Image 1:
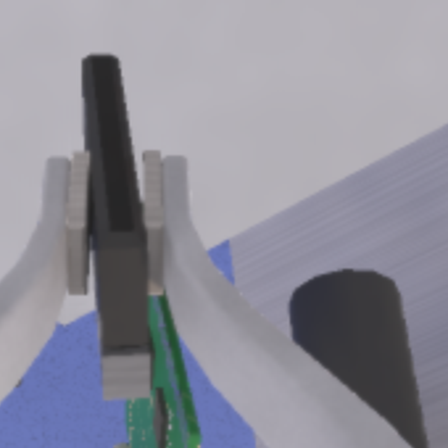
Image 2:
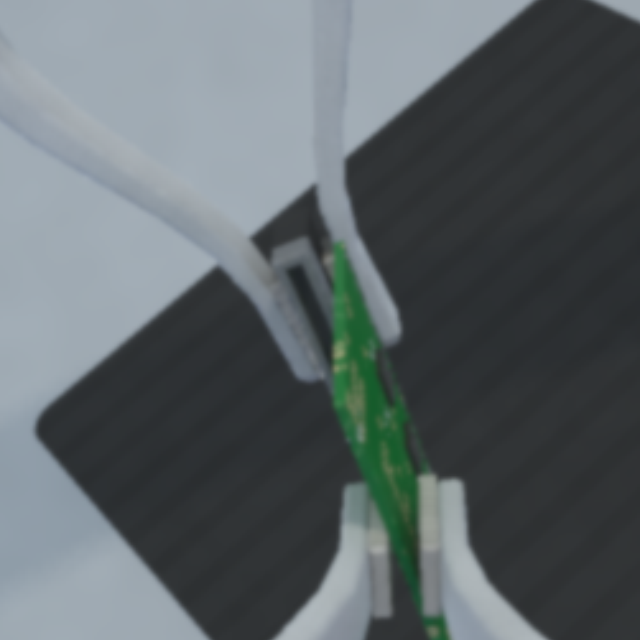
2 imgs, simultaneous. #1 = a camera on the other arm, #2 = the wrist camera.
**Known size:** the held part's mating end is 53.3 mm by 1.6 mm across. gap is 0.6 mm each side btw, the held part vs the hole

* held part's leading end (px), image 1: [166, 304]
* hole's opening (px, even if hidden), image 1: [113, 279]
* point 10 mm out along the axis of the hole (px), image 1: [115, 336]
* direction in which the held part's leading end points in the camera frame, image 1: [0.05, -0.86, -0.51]
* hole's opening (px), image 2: [358, 410]
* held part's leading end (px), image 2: [392, 383]
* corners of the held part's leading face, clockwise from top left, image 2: [335, 246], [345, 243], [443, 504], [434, 506]
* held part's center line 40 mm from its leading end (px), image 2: [403, 534]
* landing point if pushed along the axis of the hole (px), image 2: [391, 376]
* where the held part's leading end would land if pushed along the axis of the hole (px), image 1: [165, 289]

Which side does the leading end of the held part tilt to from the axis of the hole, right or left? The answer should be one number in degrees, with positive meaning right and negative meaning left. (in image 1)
3.6

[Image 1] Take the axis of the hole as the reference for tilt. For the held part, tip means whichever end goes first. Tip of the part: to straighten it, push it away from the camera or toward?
Away

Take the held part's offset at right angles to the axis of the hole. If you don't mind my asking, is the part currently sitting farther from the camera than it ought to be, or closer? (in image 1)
closer

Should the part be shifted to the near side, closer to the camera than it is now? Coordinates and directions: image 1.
No

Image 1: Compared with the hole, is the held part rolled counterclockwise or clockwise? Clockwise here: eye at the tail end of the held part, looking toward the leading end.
clockwise

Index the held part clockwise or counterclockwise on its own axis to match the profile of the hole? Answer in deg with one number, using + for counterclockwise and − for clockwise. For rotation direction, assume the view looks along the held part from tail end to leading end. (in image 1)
3.1

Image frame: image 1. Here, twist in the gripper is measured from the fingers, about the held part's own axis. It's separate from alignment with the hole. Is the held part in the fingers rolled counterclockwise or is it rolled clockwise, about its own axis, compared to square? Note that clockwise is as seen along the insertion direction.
counterclockwise

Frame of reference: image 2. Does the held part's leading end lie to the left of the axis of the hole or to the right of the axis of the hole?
right
